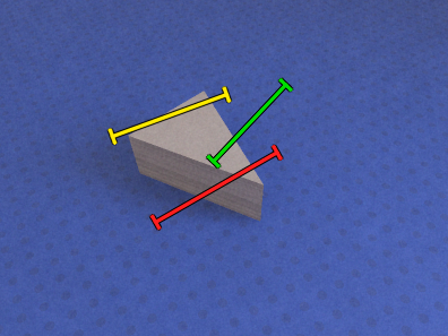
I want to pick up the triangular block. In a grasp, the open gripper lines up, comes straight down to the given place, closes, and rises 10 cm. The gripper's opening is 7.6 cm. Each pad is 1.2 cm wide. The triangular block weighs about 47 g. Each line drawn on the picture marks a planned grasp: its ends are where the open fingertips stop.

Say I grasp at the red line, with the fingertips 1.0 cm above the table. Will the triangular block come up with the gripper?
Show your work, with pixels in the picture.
Open fingertips: (155, 222) and (277, 152)
Way in: clear.
The fingers overlap it by 2.0 cm from their tips.
Width at the pads: 2.2 cm
Once gripped, the pads press on it about 20° from head-on.
Weight: about 47 g
Center of mass: (198, 153), 2.1 cm horizontally from the middle of where it's gripped
The pads can hold that.
Answer: Yes.
